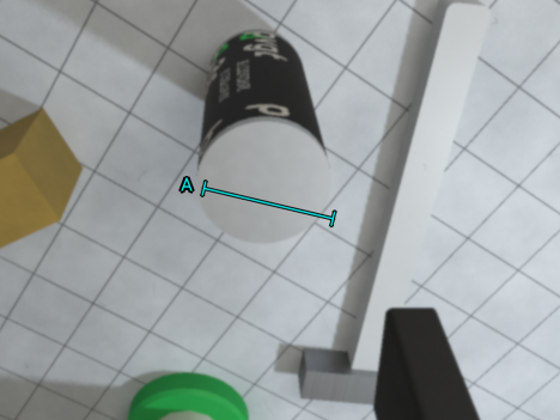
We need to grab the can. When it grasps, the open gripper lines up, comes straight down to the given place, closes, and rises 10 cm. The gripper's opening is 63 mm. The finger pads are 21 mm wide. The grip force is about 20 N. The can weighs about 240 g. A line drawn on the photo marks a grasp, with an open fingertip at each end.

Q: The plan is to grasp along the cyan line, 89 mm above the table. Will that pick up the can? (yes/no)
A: no
